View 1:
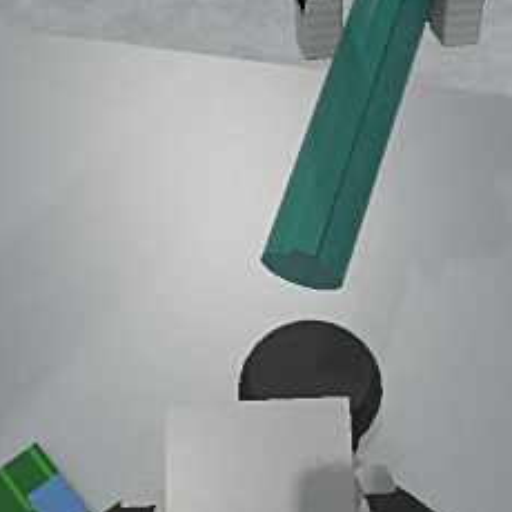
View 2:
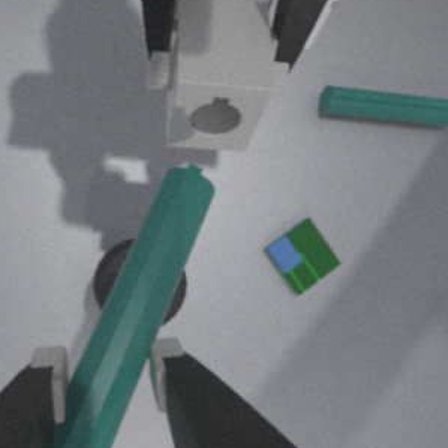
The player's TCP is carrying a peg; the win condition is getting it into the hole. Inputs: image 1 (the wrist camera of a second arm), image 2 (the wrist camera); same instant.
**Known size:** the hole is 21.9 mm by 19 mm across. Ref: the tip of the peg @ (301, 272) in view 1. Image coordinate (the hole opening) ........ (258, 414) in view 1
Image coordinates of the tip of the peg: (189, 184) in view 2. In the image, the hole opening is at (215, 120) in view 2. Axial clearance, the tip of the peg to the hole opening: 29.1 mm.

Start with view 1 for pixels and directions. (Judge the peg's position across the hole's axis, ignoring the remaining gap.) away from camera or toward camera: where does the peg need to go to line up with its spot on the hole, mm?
away from camera, 3.0 mm
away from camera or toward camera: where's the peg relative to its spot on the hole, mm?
toward camera, 3.0 mm
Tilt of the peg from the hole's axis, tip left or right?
left
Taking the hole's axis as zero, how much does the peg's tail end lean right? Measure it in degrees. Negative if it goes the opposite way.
20
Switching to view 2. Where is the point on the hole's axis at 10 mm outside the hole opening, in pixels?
(215, 143)
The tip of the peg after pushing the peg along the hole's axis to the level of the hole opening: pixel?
(190, 112)
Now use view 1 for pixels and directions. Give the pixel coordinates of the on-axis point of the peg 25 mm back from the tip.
(335, 170)
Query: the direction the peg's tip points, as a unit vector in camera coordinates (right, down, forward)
[-0.29, 0.91, -0.29]
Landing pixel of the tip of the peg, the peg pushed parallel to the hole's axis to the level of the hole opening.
(308, 410)
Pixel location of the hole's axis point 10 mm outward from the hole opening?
(257, 366)
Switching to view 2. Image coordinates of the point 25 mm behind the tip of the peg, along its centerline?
(162, 246)
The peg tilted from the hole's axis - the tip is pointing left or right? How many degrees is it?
20° right
